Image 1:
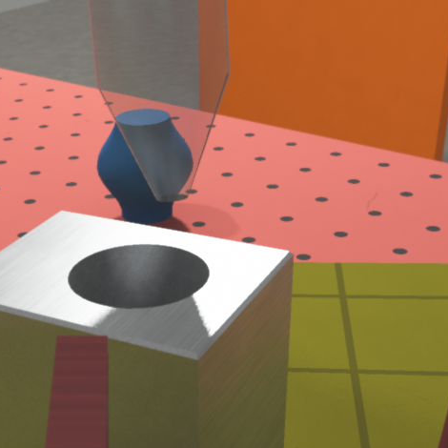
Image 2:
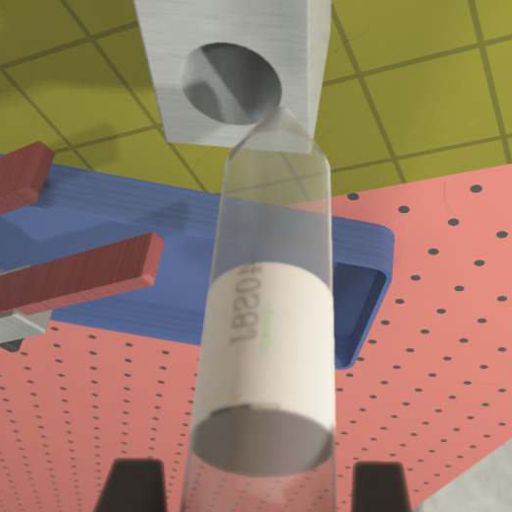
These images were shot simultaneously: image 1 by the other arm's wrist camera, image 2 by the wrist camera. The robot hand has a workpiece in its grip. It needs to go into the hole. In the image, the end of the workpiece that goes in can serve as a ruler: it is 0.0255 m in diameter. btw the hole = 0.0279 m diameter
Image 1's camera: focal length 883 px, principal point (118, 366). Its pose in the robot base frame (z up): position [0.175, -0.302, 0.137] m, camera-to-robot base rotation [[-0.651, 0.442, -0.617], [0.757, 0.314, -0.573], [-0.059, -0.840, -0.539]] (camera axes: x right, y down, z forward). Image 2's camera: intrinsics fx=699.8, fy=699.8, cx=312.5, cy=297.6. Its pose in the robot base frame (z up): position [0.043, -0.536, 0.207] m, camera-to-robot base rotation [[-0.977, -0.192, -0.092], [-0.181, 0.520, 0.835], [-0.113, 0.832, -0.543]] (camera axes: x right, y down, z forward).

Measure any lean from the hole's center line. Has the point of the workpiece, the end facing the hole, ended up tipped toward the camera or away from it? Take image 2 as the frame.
Away from it
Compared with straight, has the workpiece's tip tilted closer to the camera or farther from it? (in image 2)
Farther from the camera.
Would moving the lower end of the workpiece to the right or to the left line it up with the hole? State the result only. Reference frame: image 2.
Left
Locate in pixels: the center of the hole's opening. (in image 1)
(138, 273)
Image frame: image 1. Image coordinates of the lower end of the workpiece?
(172, 197)
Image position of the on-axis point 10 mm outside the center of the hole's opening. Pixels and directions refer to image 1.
(136, 226)
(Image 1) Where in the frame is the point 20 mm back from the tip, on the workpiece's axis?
(164, 95)
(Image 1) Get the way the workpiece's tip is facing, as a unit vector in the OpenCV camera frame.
[0.10, 0.91, 0.41]
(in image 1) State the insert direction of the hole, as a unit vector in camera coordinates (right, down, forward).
[0.06, 0.84, 0.54]
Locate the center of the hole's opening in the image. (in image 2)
(230, 86)
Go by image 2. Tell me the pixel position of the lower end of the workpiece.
(280, 116)
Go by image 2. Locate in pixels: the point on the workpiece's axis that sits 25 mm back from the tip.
(277, 180)
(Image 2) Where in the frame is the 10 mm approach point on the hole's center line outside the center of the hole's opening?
(224, 111)
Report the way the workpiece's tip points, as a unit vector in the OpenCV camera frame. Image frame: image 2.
[0.00, -0.77, 0.64]
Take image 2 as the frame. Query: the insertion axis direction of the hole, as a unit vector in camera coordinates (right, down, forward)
[0.11, -0.83, 0.54]
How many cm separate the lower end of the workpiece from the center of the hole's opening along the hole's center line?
1.01 cm
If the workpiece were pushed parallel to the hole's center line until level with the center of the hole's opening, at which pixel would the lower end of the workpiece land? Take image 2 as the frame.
(285, 90)
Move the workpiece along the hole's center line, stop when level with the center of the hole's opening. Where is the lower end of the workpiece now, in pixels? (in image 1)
(173, 243)
